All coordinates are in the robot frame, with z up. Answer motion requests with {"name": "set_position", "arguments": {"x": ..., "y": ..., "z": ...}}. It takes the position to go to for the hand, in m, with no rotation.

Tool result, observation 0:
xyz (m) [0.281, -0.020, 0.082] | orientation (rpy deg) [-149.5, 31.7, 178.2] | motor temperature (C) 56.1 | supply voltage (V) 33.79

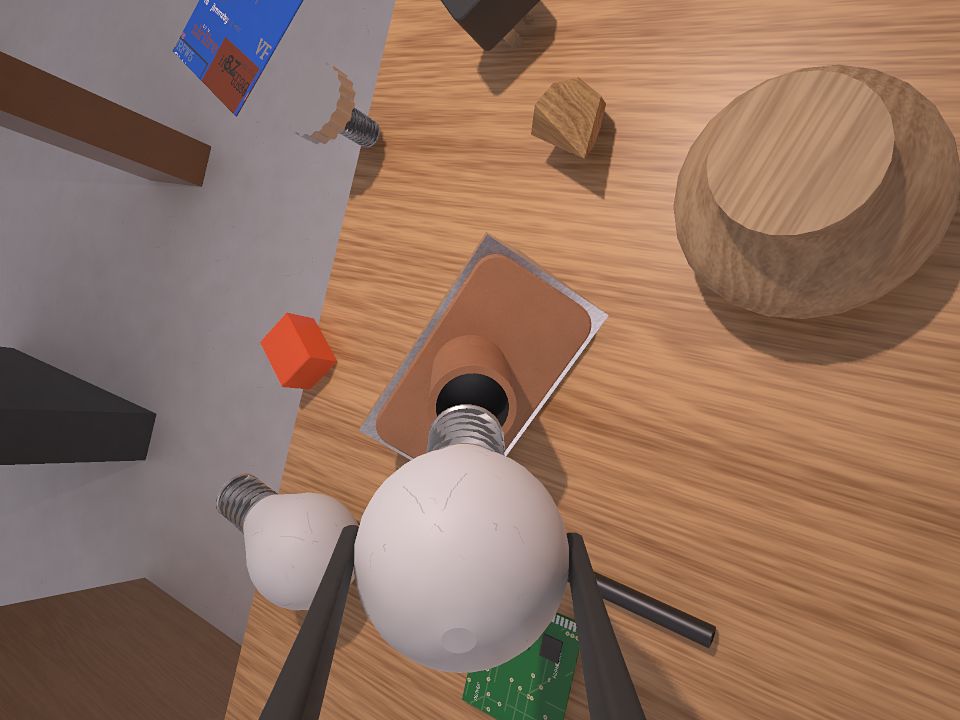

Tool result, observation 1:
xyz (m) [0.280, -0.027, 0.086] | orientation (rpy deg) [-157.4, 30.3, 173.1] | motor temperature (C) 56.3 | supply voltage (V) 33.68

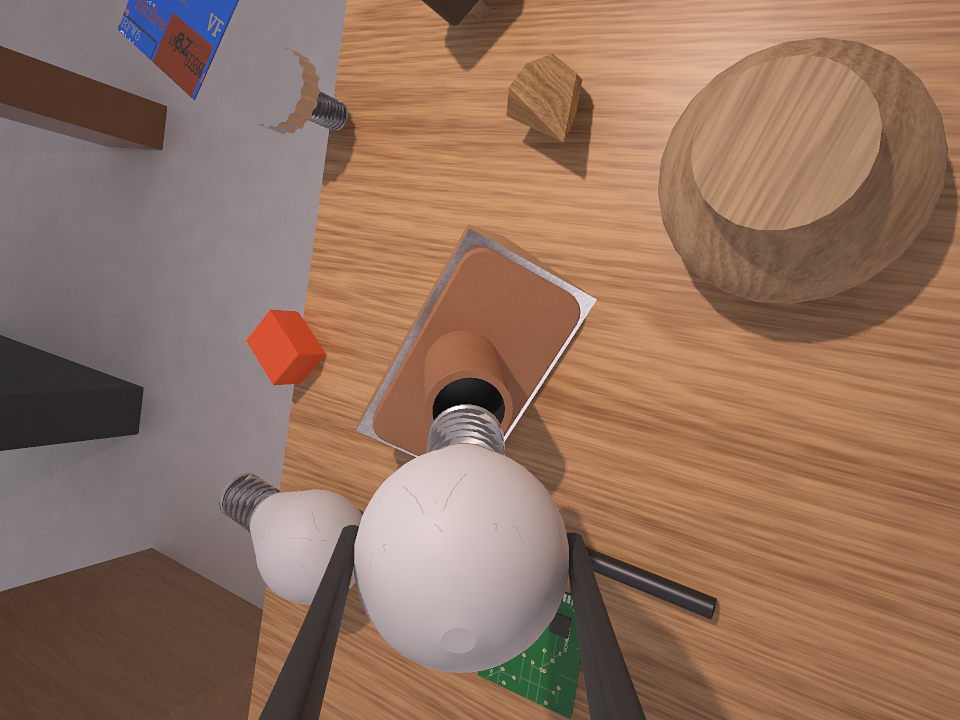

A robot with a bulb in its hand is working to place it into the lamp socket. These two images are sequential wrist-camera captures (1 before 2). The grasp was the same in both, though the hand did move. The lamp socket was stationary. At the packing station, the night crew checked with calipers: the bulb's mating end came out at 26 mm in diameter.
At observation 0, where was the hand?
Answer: [0.281, -0.020, 0.082]

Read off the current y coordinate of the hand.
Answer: -0.027
